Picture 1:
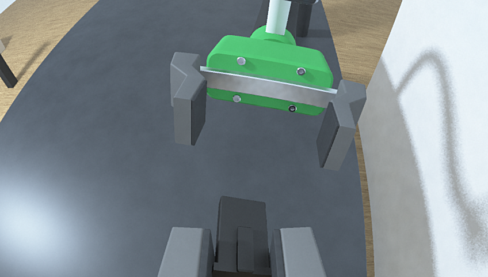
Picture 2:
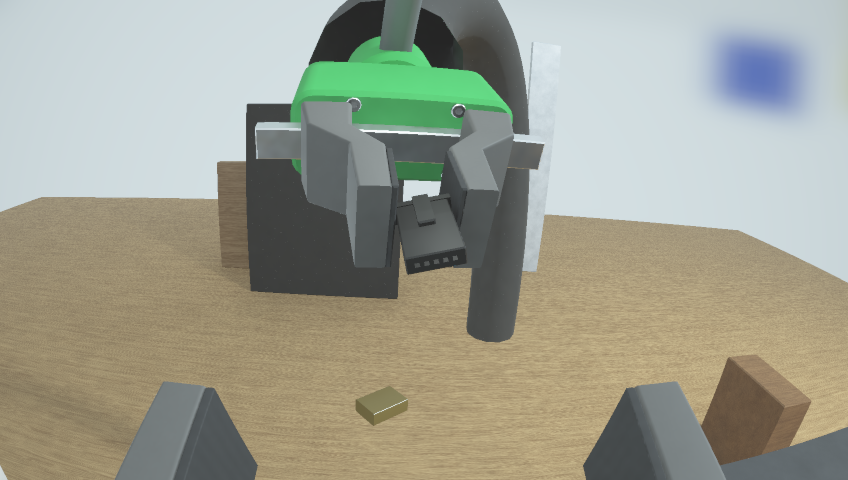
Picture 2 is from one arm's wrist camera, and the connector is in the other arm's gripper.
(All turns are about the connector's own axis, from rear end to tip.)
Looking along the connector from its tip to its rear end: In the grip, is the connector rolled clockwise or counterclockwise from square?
Counterclockwise
